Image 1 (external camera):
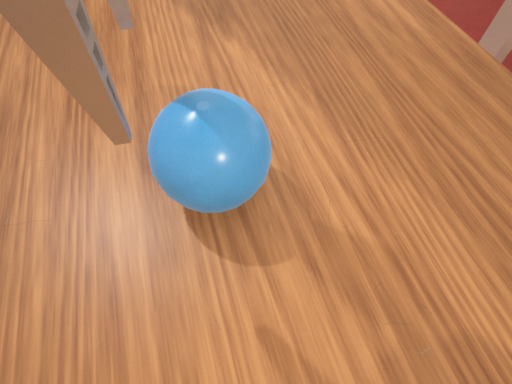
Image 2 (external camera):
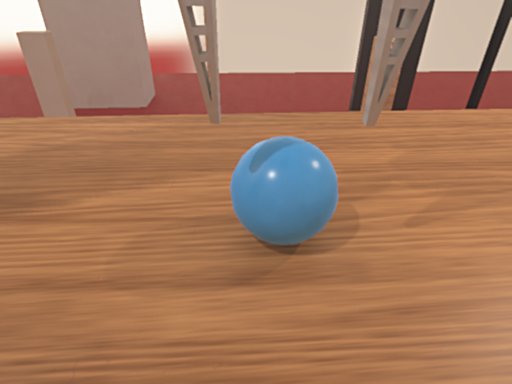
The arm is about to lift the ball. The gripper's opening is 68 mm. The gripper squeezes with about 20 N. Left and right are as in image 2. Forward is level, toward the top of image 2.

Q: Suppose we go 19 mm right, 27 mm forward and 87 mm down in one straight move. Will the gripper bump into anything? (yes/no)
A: yes
